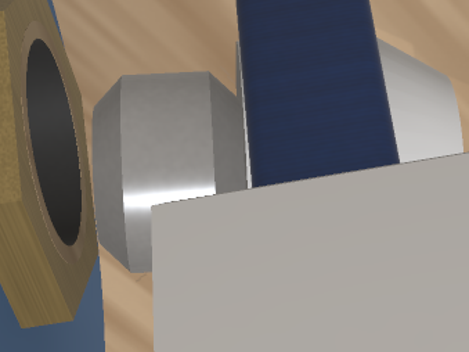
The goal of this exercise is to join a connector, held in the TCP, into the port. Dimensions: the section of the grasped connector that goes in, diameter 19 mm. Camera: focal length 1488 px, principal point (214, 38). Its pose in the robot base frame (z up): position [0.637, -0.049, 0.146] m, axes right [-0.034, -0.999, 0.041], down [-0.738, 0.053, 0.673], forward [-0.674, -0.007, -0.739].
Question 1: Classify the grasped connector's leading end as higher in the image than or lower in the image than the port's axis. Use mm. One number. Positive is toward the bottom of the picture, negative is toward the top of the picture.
+3.8

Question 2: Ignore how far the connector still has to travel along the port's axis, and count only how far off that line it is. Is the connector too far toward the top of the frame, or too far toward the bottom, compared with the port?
Too far toward the bottom

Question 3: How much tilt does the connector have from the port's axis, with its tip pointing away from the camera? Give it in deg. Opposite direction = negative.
-6.9

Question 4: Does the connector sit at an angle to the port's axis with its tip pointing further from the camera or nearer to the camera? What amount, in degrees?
Nearer, 6.9°

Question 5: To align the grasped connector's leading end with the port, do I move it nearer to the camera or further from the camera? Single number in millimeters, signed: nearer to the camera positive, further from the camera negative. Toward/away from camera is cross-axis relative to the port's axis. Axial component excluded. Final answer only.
+4.1

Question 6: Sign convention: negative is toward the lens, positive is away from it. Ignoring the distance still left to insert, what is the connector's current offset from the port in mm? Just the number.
4.1

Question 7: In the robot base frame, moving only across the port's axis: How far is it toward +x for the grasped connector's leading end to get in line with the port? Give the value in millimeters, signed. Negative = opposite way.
+5.5

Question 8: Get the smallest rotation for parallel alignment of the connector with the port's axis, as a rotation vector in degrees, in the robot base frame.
[0, 0, 10]

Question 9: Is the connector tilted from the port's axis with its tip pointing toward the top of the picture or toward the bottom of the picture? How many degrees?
Up, 6.5°

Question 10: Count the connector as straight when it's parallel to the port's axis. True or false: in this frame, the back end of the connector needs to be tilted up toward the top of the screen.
True

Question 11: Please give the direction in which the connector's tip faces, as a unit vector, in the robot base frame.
[0.01, 1.00, 0.00]
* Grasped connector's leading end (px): (97, 175)
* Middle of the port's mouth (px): (55, 141)
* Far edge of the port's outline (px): (76, 139)
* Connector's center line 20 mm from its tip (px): (304, 164)
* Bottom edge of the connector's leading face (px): (100, 244)
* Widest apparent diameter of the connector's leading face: 138 px
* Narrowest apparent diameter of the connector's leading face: 10 px
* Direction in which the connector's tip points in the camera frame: [-1.00, 0.05, -0.01]
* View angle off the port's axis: 77.6°
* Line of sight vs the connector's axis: 86.1°
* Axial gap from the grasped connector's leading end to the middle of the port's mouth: 2.7 mm
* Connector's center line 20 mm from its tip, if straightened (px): (302, 141)
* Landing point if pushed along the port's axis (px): (70, 179)
